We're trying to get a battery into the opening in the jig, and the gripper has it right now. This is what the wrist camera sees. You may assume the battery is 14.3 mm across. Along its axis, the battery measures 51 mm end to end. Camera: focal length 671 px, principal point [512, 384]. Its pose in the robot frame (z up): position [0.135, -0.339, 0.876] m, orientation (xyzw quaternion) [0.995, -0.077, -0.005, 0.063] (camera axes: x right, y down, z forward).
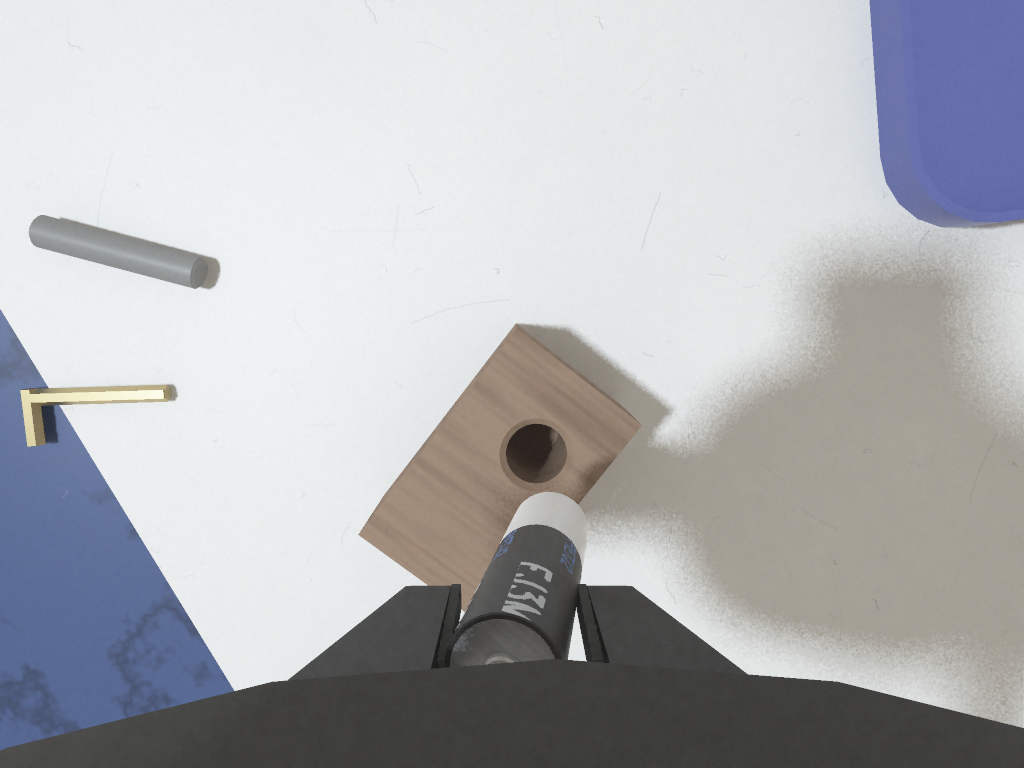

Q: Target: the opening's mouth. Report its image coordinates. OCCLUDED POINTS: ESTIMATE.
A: [536, 455]
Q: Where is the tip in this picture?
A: [550, 527]
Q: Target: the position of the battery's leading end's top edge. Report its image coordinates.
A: [550, 491]
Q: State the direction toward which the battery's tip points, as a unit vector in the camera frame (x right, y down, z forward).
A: [0.17, -0.13, 0.98]
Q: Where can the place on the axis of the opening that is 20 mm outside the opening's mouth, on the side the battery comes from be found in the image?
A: [540, 477]
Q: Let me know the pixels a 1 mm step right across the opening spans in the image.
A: 4.1
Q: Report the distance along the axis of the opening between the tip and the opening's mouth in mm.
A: Unclear when looking along the axis: probably 32 to 49 mm. A look from the side would settle it.
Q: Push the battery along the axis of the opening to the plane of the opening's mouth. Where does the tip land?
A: [542, 478]
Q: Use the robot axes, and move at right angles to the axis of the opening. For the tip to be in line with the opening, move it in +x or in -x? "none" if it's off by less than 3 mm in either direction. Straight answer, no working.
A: none
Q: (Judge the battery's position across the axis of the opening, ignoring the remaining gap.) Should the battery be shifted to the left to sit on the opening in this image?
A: Yes
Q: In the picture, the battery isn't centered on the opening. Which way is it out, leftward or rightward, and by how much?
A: Rightward, 1 mm
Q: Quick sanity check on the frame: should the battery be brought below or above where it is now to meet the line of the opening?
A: Above
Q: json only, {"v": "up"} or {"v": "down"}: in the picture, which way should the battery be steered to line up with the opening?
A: {"v": "up"}
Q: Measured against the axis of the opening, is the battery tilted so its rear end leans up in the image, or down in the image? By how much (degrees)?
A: 0 deg
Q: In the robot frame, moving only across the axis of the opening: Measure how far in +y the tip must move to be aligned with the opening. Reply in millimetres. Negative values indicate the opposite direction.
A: 6
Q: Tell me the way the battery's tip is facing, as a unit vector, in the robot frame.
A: [0.17, -0.02, -0.99]
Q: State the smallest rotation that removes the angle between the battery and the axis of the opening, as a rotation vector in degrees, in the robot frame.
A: [1, 10, 0]
